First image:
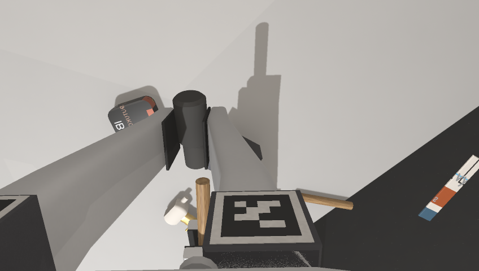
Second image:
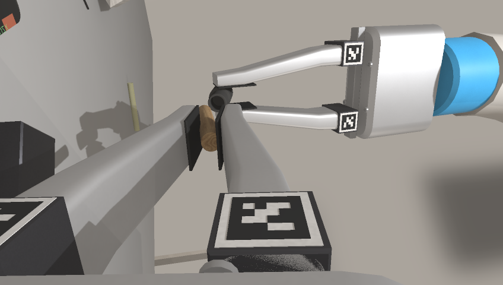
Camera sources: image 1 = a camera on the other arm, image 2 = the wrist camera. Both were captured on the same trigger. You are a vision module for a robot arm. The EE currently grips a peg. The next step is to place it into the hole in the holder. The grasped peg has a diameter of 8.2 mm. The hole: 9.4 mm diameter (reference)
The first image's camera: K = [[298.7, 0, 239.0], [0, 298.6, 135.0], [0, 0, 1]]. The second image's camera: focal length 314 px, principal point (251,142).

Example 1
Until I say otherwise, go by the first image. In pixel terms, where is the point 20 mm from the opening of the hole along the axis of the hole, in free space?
(200,189)
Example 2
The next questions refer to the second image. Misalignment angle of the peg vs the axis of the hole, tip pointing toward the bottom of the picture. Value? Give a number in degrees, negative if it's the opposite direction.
2
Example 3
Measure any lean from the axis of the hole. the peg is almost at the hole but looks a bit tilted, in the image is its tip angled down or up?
its tip is angled down.
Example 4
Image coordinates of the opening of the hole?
(217,103)
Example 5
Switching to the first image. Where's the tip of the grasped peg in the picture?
(202,181)
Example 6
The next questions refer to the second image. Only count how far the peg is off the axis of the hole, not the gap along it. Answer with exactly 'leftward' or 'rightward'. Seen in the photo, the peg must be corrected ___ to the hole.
rightward
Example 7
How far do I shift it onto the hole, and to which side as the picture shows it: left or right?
5.4 mm to the right
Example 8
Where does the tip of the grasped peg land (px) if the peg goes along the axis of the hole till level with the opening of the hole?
(208,104)
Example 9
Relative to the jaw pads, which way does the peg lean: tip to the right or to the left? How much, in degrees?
12° left
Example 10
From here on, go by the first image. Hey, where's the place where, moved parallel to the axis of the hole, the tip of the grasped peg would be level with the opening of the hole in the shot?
(199,155)
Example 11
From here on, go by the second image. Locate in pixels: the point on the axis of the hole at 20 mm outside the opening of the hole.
(213,110)
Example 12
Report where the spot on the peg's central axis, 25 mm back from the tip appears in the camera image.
(206,121)
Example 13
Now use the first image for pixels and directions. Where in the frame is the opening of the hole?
(197,162)
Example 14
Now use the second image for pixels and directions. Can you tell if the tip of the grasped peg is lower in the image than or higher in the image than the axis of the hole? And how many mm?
1.1 mm lower
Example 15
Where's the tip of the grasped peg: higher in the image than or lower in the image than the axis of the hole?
lower
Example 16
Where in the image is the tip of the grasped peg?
(204,111)
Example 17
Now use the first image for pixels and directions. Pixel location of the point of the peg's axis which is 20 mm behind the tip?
(203,209)
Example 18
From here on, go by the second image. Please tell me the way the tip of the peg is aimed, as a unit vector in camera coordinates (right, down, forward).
[-0.19, -0.29, 0.94]
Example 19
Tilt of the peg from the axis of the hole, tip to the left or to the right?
left
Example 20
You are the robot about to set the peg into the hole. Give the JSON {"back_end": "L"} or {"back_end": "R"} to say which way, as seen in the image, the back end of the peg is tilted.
{"back_end": "R"}
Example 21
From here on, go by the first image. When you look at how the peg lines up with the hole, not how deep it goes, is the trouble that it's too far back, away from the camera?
Yes
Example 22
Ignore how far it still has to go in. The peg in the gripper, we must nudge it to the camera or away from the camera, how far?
To the camera, 5.2 mm.
